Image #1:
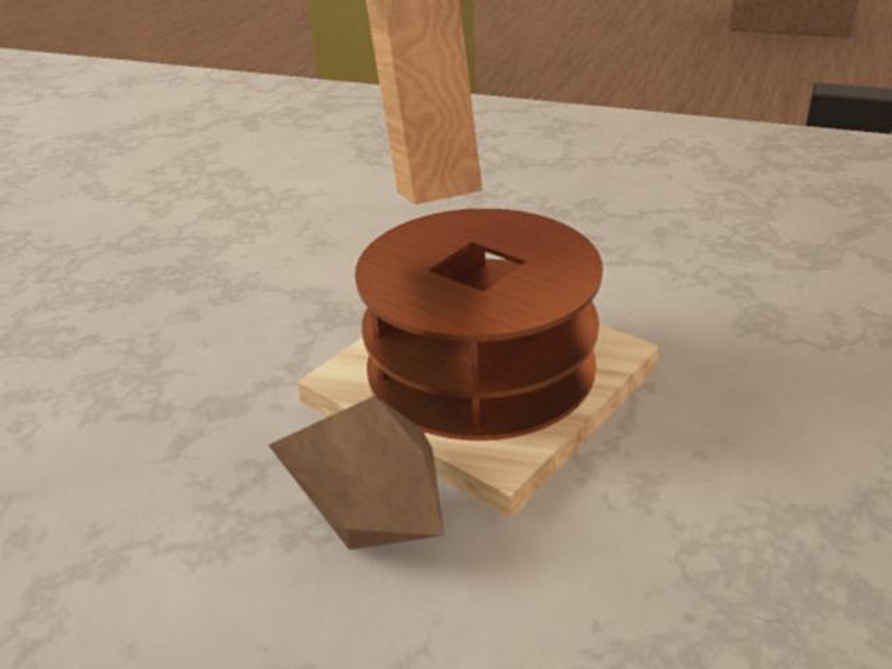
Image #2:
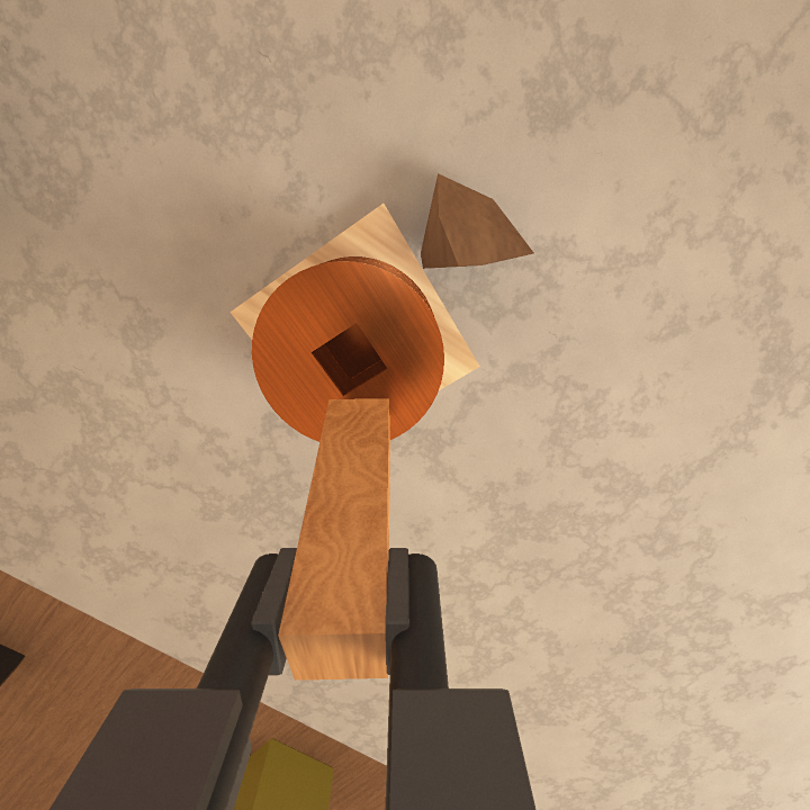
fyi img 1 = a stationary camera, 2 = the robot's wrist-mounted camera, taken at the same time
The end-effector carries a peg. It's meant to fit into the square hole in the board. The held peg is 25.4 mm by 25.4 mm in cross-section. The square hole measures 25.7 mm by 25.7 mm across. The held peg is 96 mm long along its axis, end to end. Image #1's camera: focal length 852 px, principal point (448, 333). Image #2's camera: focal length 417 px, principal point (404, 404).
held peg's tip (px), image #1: (439, 191)
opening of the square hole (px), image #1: (477, 265)
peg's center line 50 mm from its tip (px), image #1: (418, 50)
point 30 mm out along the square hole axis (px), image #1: (475, 190)
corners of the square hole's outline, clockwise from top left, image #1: (427, 270), (471, 241), (526, 261), (484, 292)
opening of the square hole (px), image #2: (349, 360)
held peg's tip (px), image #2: (360, 422)
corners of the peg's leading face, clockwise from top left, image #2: (329, 399), (389, 398), (390, 443), (334, 444)
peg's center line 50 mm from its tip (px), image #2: (351, 513)
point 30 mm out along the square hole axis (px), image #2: (340, 381)
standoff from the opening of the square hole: 20.7 mm
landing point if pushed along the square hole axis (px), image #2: (364, 404)
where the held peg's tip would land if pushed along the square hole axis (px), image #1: (441, 241)
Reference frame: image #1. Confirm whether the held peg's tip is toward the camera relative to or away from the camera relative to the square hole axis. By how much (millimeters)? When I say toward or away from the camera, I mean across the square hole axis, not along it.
away, 19.2 mm
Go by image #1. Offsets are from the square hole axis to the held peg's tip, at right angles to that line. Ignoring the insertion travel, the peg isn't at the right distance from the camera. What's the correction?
Bring it closer to the camera.
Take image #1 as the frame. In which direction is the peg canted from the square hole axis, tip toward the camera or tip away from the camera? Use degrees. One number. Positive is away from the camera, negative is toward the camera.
-13
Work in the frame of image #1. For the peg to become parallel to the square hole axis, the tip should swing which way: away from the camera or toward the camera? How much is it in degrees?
away, 13 deg
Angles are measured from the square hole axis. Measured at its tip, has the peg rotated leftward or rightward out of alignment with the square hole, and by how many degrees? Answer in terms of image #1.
Rightward, 5°
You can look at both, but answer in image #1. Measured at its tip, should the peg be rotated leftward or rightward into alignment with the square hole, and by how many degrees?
Leftward, 5°
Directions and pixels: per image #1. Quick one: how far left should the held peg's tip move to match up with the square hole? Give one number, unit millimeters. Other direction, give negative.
-12.9
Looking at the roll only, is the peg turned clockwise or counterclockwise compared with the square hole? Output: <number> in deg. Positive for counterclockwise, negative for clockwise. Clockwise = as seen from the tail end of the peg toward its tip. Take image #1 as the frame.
-32
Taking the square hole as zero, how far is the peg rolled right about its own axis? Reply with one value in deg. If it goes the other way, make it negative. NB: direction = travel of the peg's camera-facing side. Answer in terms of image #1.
-32
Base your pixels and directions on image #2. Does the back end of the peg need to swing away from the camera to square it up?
No
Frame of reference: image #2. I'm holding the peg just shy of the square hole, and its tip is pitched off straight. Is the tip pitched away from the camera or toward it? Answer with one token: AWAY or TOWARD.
TOWARD
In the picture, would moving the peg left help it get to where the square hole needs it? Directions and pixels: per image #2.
Yes
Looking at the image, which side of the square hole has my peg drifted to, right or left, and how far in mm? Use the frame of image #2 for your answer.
Right, 13.1 mm
